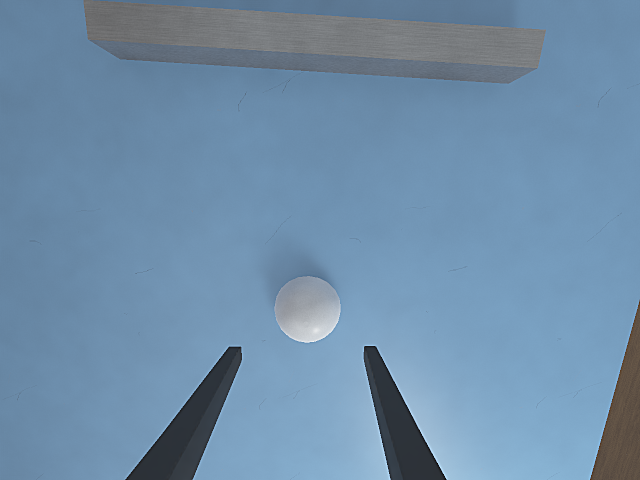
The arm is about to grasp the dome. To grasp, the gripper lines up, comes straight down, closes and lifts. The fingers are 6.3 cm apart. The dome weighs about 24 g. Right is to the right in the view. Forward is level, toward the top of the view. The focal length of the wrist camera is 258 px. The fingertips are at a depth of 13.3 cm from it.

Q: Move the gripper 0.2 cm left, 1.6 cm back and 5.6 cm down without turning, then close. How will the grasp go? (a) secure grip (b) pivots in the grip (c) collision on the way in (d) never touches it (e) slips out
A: e

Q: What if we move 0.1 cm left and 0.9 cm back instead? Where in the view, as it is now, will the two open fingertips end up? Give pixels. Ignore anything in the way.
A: [241, 367] and [361, 367]

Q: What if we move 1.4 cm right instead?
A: [269, 352] and [391, 352]

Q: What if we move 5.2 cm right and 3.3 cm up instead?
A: [349, 408] and [511, 407]

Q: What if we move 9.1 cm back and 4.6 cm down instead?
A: [267, 418] and [349, 418]

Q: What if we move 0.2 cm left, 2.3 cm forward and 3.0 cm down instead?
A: [250, 288] and [353, 287]

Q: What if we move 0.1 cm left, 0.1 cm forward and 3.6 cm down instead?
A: [256, 316] and [353, 315]

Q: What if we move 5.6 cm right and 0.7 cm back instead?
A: [348, 365] and [469, 365]

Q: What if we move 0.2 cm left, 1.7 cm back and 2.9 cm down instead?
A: [253, 347] and [352, 347]
